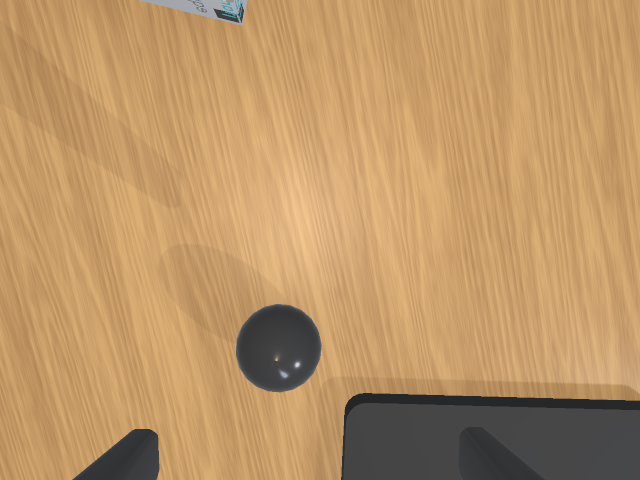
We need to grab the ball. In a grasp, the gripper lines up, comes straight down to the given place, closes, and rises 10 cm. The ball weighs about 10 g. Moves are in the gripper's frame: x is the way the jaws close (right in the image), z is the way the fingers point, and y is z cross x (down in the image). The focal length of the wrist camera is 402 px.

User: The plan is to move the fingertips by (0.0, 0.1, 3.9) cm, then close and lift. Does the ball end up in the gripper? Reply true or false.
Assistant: false
